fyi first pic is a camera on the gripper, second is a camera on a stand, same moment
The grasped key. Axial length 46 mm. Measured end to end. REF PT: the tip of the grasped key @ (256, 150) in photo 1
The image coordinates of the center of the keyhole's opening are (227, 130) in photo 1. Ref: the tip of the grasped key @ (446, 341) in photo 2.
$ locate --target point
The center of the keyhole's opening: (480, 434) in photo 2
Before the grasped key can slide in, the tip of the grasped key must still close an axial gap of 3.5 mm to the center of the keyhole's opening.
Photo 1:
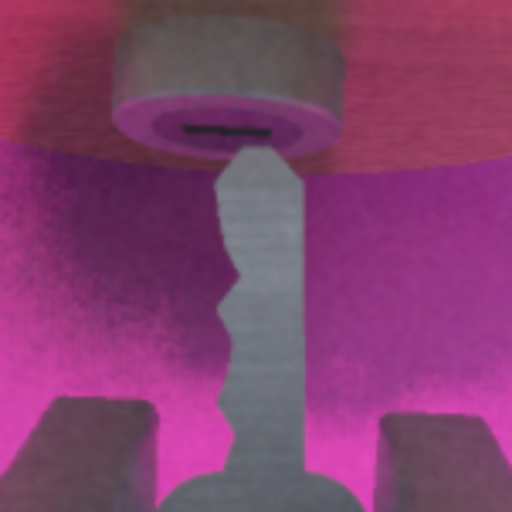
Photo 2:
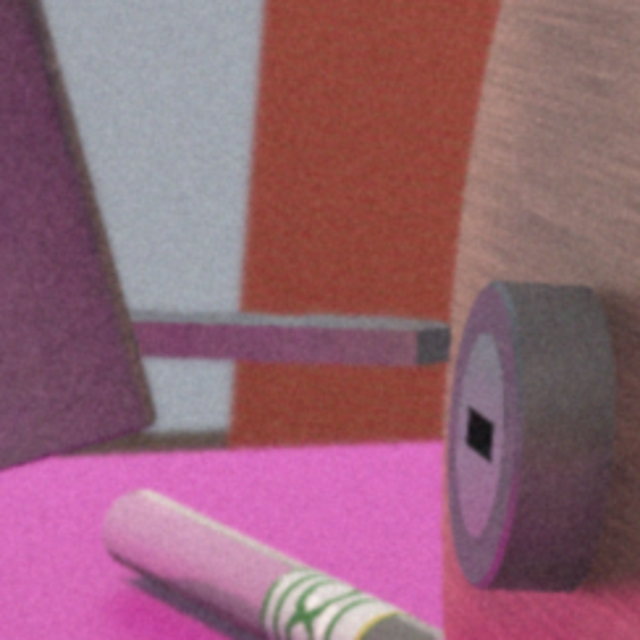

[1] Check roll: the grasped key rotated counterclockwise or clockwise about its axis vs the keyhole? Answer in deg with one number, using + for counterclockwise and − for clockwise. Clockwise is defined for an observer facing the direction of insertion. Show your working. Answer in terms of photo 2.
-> Across its tip, its midline runs from (444, 359) to (447, 324)
Matched to the keyhole, that would run from (444, 359) to (447, 324)
So it's rolled about 0°
So: 0
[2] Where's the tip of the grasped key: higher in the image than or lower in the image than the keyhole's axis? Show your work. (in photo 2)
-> Tip at (446, 341), keyhole at (480, 434)
Gap along the axis ≈ 3.5 mm
Pushed straight in, it lands at (498, 345)
Its miss has a component of 90.0 px up in the image
Scale that way ≈ 15.04 px/mm
Offset = 90.0 / 15.04 = 6.0 mm
So: higher
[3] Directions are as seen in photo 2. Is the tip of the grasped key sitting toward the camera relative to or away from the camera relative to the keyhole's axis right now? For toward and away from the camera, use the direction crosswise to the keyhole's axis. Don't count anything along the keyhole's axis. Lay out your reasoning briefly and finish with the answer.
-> Photo 2: tip at (446, 341), keyhole at (480, 434)
Photo 1: tip at (256, 150), keyhole at (227, 130)
Let g be the gap along the axis, d the offset away from photo 2's camera, and s the offset downward in photo 2
s ≈ -6.0 mm
In photo 2 it looks 2.6 mm out along the axis: 0.97 g + 0.22 d = 2.6
In photo 1 it looks 2.6 mm across the axis (right is positive): -0.99 d + 0.17 s = 2.6
Solving: g = 3.5 mm, d = -3.7 mm
So: toward
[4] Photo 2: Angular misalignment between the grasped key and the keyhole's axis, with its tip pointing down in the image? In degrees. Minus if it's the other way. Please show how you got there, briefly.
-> Tip at (446, 341)
10 mm back along its center line: (297, 337)
If it were straight, that would be at (295, 332)
The difference has a component of 4.4 px down in the image
At about 15.38 px/mm, that's 4.4 / 15.38 = 0.3 mm
Its rear end leans asin(0.3 / 10) = 2° that way, so its tip points up in the image
So: -2
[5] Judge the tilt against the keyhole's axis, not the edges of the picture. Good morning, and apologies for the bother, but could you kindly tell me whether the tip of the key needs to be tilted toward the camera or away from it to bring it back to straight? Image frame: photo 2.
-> Toward
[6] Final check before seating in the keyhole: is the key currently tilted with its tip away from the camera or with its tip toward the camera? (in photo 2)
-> It is tilted with its tip 3° away from the camera.
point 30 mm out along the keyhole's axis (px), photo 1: (210, 463)
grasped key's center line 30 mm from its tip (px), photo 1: (259, 504)
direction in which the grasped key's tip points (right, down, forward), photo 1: [-0.01, -1.00, 0.05]
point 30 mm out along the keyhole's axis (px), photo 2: (29, 409)
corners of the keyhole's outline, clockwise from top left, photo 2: (469, 405), (495, 423), (491, 464), (466, 444)
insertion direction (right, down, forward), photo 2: [0.96, 0.06, 0.28]
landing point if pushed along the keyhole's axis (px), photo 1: (258, 109)
